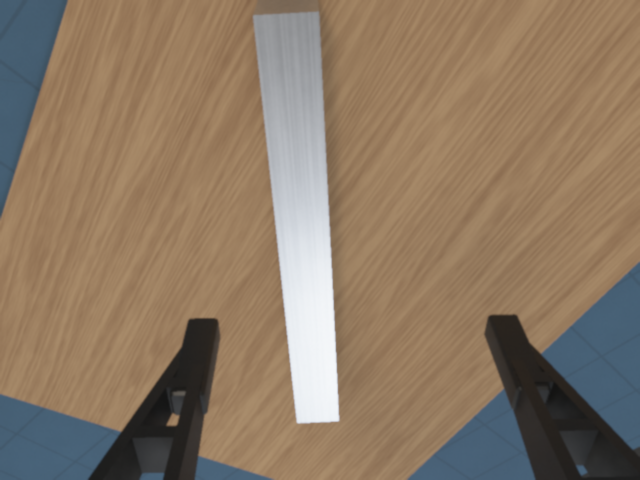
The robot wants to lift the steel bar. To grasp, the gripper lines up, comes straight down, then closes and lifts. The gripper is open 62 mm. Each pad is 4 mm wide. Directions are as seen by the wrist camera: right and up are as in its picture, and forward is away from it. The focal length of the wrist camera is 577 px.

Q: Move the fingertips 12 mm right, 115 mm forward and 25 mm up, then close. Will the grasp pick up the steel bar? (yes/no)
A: no

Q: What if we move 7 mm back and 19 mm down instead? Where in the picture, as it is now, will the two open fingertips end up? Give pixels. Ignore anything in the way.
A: (213, 417) and (495, 413)

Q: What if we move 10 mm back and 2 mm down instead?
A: (212, 345) and (497, 342)

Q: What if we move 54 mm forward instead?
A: (248, 302) and (438, 300)

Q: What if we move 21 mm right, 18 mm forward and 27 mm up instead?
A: (309, 215) and (543, 213)

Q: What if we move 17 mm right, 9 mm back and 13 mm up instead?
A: (291, 275) and (575, 272)

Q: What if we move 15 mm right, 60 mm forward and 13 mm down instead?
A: (295, 340) and (479, 337)

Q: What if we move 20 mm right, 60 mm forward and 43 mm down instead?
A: (310, 427) and (494, 424)

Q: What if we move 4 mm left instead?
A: (202, 328) and (468, 324)
